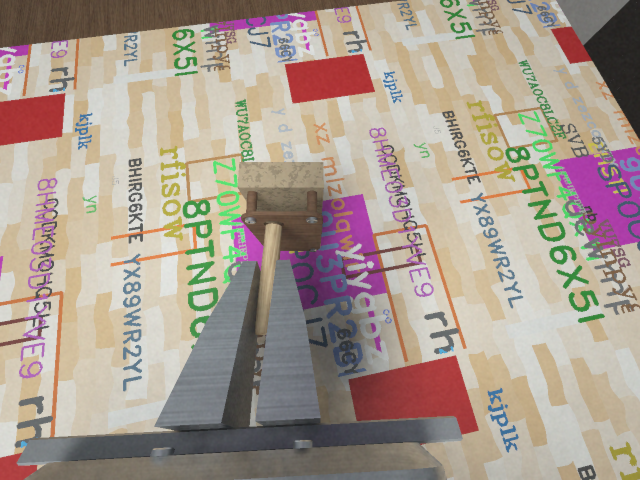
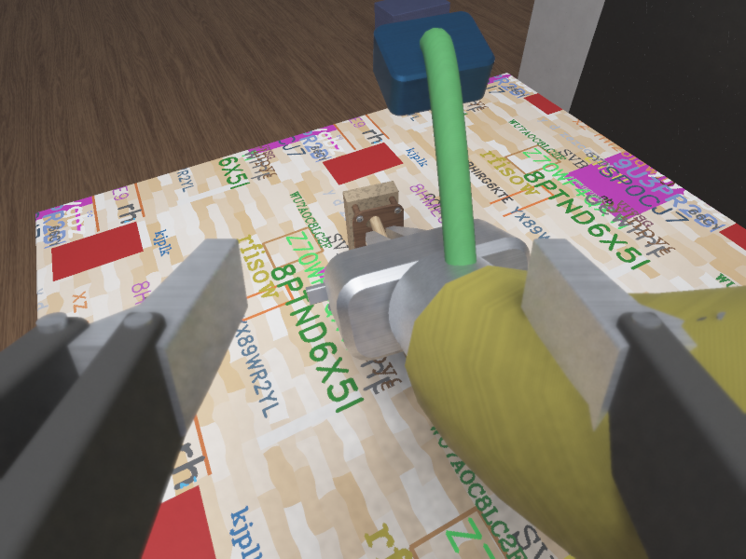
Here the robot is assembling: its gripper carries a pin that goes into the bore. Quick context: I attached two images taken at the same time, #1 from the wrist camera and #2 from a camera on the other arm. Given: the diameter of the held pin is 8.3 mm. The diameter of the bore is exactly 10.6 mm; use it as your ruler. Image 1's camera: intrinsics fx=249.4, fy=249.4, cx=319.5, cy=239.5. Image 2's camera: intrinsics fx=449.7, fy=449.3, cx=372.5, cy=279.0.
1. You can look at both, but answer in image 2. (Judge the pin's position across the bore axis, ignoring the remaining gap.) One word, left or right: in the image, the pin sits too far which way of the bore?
right
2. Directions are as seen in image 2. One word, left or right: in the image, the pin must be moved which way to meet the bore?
left
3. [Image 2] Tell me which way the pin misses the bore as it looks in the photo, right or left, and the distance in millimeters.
Right, 2.4 millimeters
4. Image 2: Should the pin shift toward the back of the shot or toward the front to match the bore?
Toward the back
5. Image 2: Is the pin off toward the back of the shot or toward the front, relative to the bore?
Toward the front
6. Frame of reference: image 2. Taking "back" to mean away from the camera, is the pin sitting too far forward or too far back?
too far forward
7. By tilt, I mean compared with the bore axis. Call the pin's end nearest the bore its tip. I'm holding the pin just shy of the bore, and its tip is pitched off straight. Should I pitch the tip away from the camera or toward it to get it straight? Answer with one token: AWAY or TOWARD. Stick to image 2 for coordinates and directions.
TOWARD
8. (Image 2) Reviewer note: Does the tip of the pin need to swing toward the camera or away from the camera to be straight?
The tip needs to swing 5.8° toward the camera.
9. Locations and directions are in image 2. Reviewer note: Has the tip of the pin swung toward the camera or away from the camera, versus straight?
The tip has swung 5.8° away from the camera.
